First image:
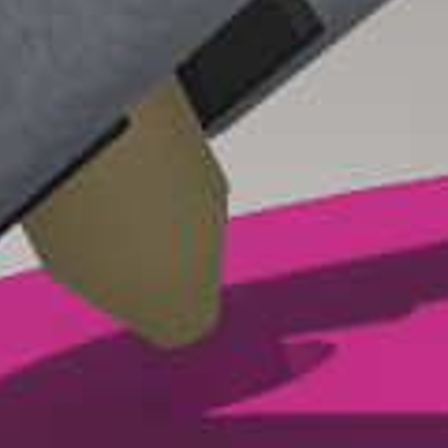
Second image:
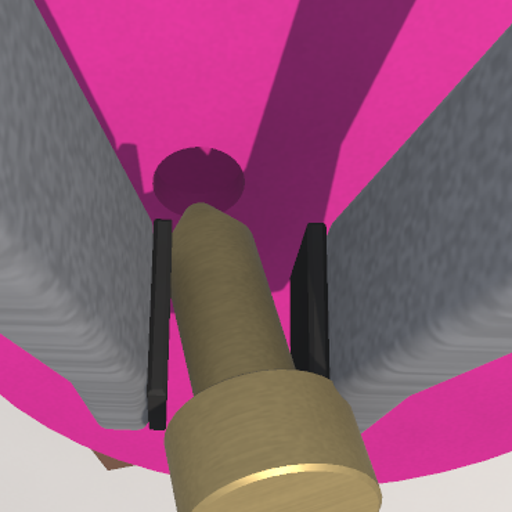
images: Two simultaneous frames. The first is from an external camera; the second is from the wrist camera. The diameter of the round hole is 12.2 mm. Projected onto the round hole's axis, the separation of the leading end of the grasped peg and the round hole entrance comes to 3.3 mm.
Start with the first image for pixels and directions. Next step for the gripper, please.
Swing the grasped peg's tail end 8° to the right and 8° further from the camera, pivoting on its tip. Move the grasped peg 0.18 cm to the right and 0.17 cm nearer to the camera. Then push it straight in.
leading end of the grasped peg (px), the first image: [188, 330]
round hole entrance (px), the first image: [236, 378]
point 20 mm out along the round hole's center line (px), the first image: [129, 55]
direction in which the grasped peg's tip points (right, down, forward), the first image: [0.40, 0.84, 0.36]
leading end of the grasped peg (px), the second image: [198, 213]
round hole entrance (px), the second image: [198, 183]
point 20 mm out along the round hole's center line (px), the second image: [197, 293]
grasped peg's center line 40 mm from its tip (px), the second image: [267, 468]
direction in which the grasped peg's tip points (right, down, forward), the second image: [-0.12, -0.75, 0.65]
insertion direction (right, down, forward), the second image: [0.07, -0.75, 0.65]
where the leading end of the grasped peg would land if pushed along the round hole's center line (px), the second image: [198, 197]
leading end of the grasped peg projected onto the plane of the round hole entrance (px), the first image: [205, 382]
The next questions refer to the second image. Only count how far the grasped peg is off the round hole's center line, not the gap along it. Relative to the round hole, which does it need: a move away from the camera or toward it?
toward
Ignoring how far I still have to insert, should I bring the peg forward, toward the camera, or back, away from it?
I should bring it forward.
